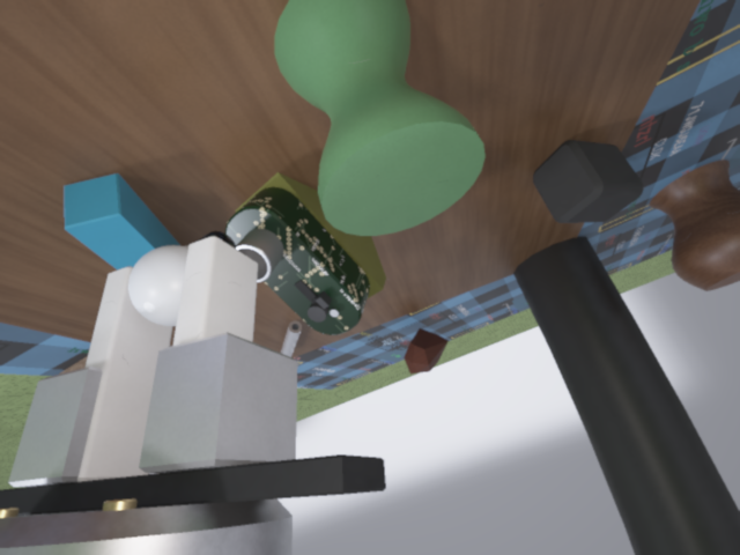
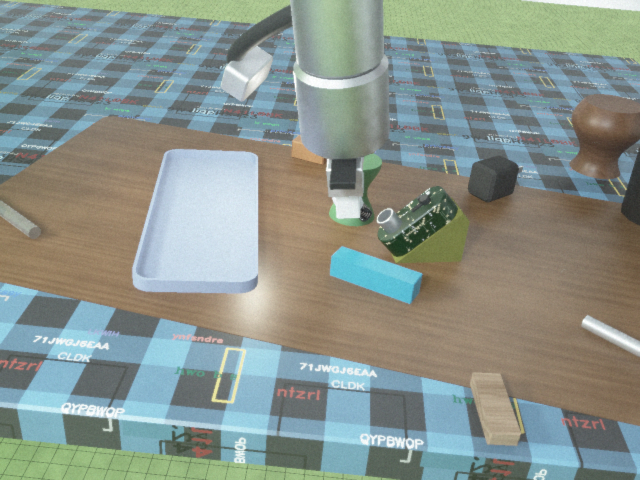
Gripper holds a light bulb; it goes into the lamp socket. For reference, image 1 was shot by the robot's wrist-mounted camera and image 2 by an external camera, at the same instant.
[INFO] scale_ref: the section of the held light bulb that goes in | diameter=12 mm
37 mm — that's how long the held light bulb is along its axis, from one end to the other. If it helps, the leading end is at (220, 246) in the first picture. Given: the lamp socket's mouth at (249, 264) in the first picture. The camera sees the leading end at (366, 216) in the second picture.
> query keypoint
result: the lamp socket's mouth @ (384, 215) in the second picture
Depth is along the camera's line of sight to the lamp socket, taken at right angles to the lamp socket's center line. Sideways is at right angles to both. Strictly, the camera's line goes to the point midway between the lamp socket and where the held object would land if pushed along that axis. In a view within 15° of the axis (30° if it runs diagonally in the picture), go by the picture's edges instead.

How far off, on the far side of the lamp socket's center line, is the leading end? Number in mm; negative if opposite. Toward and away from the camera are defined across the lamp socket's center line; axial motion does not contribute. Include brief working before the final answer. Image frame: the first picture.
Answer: The first picture: leading end at (220, 246), lamp socket at (249, 264)
The second picture: leading end at (366, 216), lamp socket at (384, 215)
Let g be the gap along the axis, d the offset away from the first picture's camera, and s the offset to the right in the first picture
s ≈ -11.1 mm
In the first picture it looks 1.1 mm out along the axis: 0.65 g + 0.76 d + 0.04 s = 1.1
In the second picture it looks 9.0 mm out along the axis: 0.85 g - 0.53 d - 0.01 s = 9.0
Solving: g = 7.6 mm, d = -4.5 mm
Final answer: -4.5

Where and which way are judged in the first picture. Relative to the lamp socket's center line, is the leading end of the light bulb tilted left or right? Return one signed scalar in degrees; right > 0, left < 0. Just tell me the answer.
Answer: 3
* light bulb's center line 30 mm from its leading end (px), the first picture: (165, 293)
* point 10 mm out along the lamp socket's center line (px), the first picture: (237, 279)
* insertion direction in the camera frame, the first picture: [0.18, -0.53, 0.83]
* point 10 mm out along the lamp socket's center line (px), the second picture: (377, 207)
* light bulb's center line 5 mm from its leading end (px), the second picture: (363, 212)
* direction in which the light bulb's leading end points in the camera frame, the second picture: [0.65, 0.60, 0.45]
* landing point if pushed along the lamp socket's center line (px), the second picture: (372, 222)
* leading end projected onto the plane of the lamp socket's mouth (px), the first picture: (231, 236)

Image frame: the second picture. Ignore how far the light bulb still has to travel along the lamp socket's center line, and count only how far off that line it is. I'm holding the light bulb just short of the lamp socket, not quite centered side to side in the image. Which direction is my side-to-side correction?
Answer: Rightward.

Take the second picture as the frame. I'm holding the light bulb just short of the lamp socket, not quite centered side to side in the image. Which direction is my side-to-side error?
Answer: Leftward.
